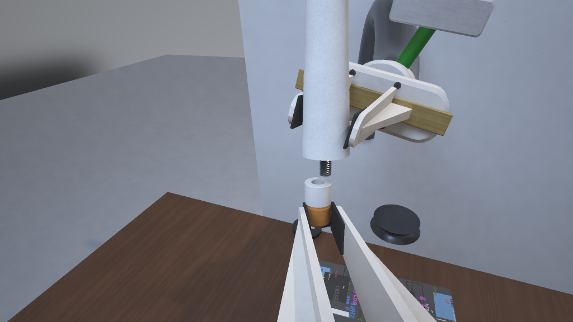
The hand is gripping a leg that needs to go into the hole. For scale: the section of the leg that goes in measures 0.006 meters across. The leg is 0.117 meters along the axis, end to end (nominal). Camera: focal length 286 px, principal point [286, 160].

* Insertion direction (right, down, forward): [0.02, 0.95, 0.30]
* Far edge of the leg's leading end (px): [325, 173]
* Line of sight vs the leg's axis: 72°

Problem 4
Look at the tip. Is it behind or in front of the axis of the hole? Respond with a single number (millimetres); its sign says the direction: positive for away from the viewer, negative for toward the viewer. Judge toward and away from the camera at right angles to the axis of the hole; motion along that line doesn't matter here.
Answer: -6.2

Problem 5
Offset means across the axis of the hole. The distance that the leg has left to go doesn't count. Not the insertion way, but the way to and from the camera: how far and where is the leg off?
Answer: 6.2 mm too close to the camera
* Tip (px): [325, 174]
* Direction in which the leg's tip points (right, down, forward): [0.03, 0.97, 0.26]
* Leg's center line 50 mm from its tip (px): [326, 69]

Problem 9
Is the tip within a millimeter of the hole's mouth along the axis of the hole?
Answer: No
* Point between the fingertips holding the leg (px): [321, 122]

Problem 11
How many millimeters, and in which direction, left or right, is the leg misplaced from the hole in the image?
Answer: 3.7 mm, right

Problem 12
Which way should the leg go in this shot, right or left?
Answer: It should go left.
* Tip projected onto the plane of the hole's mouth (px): [325, 186]

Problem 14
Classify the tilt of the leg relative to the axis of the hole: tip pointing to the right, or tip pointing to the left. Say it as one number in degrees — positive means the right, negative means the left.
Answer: 1

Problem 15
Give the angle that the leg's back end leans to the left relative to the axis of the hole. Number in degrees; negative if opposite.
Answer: 1
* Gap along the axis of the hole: 6.3 mm
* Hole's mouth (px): [318, 181]
